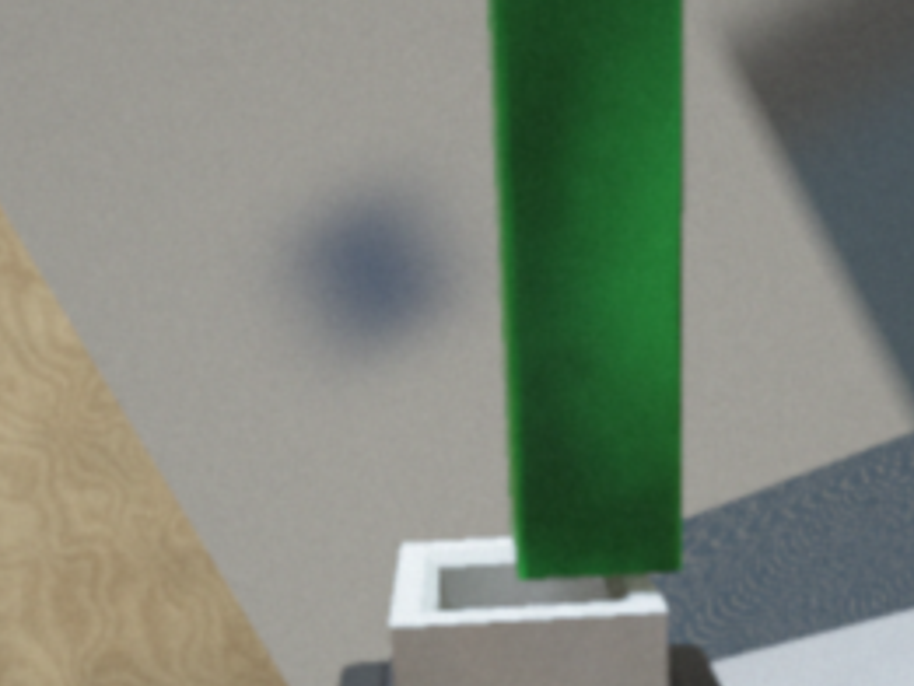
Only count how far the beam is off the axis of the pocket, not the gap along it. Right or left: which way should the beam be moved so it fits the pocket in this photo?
left
